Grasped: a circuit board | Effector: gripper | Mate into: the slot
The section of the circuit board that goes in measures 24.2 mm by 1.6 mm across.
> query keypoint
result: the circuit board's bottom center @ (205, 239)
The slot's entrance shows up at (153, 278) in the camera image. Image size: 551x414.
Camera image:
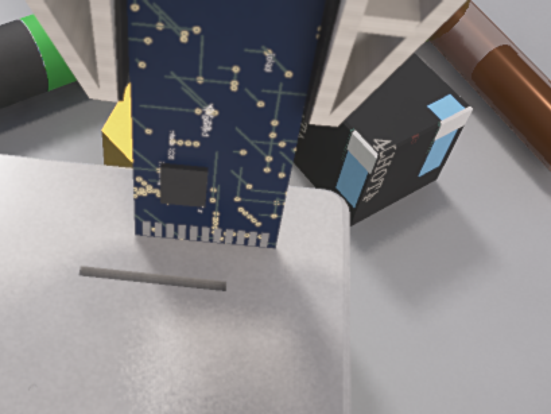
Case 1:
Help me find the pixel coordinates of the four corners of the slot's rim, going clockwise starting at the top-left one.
(80, 265), (226, 281), (226, 291), (78, 275)

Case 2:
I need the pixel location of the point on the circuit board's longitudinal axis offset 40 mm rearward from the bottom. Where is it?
(221, 42)

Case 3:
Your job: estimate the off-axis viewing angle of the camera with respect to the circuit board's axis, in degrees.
40°

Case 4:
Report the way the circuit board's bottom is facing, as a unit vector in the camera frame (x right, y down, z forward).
[-0.06, 0.56, 0.82]

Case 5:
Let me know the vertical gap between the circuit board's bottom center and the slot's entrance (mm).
0.5 mm

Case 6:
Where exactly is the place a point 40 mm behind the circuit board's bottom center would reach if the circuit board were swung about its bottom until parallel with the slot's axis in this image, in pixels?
(226, 60)

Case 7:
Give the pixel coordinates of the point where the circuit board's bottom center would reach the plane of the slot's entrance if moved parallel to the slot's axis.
(205, 240)

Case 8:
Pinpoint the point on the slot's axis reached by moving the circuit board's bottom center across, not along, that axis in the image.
(153, 277)

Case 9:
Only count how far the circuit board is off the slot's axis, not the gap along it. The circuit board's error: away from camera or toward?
Away from the camera.

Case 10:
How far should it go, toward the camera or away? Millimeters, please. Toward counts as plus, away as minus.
+8.4 mm

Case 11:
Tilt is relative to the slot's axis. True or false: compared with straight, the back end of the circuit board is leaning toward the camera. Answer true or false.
false

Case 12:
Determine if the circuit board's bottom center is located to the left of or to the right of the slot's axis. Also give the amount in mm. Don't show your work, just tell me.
Right, 8.4 mm
